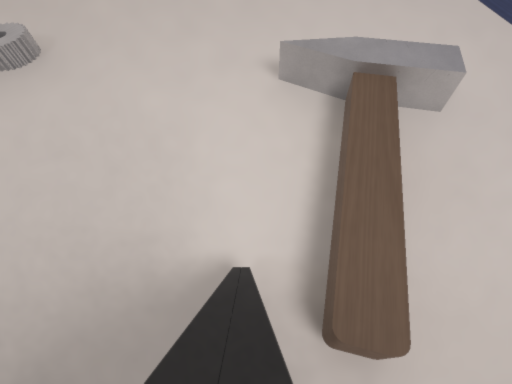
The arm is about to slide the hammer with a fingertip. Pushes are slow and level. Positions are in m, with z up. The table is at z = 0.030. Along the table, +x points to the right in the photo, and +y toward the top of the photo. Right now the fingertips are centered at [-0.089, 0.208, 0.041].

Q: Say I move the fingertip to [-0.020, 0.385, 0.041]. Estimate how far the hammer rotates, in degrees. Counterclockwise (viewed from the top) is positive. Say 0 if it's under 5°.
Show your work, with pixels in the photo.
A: The push goes from [242, 277] to [336, 48].
In the photo, it goes mostly up.
The center of mass is at [376, 79]. Projected to the push's height, it's at [375, 83].
The push's line passes left of the center of mass.
Pushing up, left of the center of mass, turns it clockwise.
Answer: -34

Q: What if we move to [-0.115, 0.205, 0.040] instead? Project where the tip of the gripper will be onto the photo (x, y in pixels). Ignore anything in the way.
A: [182, 286]

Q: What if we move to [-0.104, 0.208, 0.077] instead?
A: [188, 246]

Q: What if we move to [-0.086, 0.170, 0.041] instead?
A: [247, 383]

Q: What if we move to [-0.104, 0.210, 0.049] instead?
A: [206, 267]
